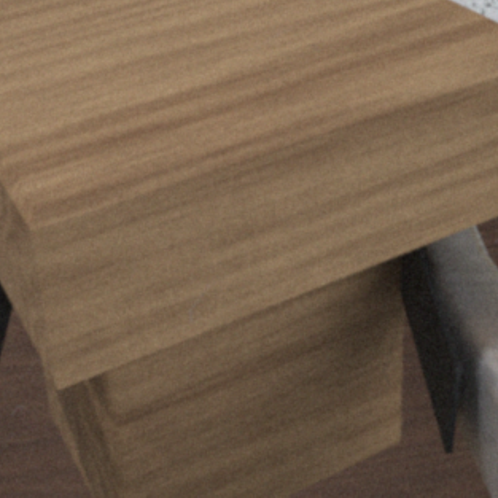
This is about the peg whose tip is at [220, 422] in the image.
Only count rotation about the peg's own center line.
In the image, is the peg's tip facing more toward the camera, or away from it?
away
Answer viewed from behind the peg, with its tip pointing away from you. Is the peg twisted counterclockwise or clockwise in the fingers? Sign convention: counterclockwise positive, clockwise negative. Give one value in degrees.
27
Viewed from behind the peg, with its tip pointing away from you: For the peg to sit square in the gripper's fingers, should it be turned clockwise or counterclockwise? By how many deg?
clockwise, 27°
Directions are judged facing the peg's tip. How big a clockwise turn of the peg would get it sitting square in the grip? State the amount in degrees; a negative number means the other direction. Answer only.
-27
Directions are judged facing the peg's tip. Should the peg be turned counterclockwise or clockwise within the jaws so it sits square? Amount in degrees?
counterclockwise, 27°
